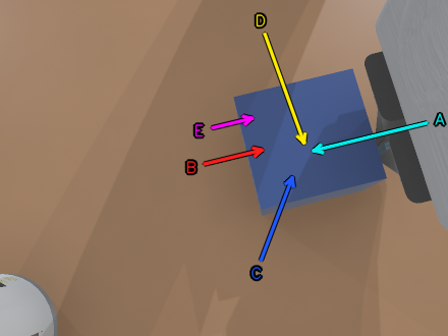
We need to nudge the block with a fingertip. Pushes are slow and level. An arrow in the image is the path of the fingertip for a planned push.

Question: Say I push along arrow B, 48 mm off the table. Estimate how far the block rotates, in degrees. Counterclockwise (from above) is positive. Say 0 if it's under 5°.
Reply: 0

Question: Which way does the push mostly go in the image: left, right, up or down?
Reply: right
